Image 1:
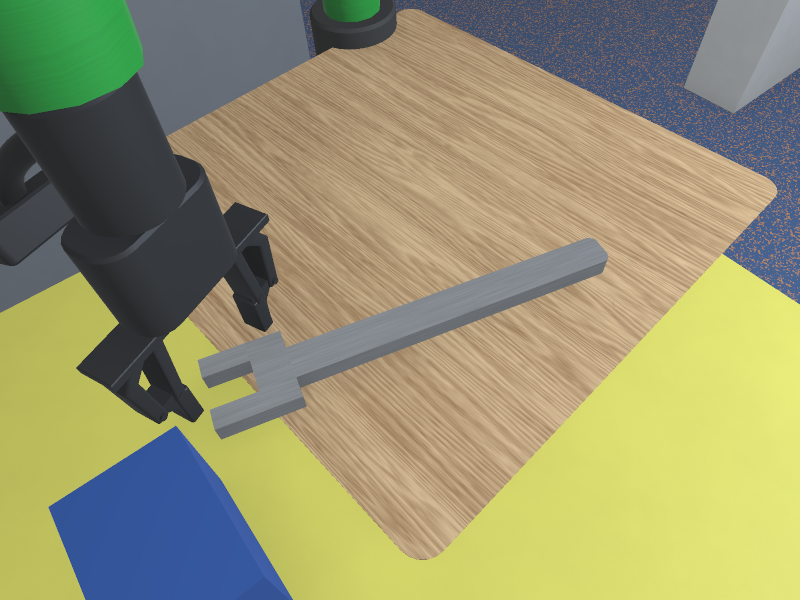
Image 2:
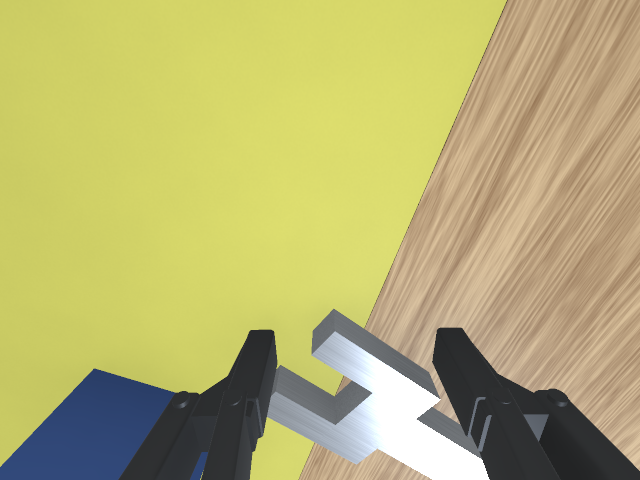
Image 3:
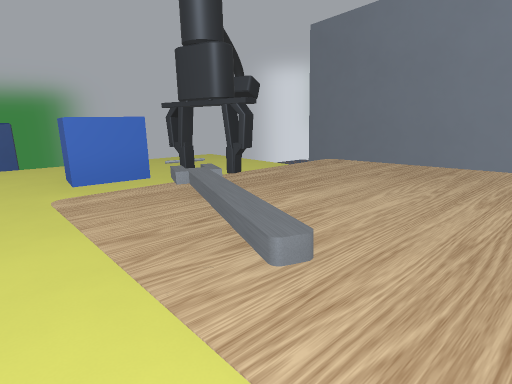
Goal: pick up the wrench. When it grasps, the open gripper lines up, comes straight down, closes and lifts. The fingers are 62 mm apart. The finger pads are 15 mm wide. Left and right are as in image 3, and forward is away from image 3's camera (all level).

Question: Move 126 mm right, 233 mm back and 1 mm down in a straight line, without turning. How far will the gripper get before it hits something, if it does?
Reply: About 12 mm
